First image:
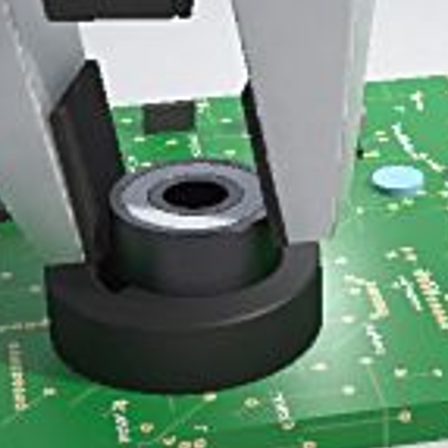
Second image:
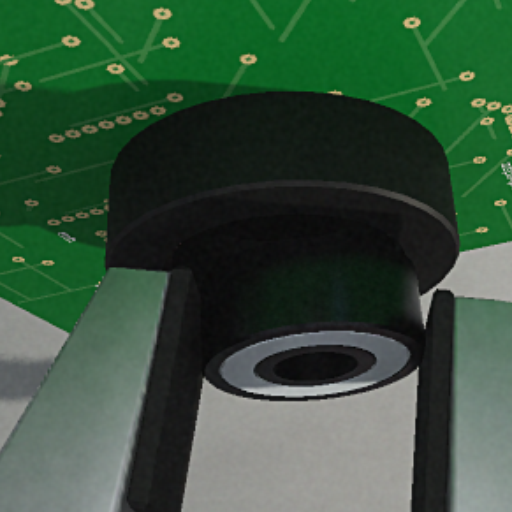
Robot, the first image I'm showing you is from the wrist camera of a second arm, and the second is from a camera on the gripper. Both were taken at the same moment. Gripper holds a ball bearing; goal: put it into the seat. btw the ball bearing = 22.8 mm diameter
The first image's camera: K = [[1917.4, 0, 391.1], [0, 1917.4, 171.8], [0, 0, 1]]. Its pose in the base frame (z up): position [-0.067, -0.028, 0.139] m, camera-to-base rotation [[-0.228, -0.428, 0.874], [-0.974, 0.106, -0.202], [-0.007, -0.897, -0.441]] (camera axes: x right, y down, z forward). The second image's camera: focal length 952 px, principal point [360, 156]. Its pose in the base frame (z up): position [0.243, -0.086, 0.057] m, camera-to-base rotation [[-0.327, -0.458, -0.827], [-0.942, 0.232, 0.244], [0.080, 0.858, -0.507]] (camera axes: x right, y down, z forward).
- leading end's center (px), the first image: [197, 255]
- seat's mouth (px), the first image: [183, 256]
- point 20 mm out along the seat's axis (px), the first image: [174, 120]
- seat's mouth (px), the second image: [285, 269]
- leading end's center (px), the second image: [309, 285]
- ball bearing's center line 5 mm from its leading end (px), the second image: [312, 329]
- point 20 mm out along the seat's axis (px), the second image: [294, 464]
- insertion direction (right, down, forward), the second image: [-0.08, -0.86, 0.51]
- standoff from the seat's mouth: 1.2 mm
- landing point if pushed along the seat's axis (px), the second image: [308, 274]
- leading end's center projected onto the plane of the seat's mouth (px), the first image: [198, 263]
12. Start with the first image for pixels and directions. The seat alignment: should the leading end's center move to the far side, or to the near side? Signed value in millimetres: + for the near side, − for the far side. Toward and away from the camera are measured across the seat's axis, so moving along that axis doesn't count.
-2.1
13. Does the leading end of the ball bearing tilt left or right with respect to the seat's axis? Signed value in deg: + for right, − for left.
-1
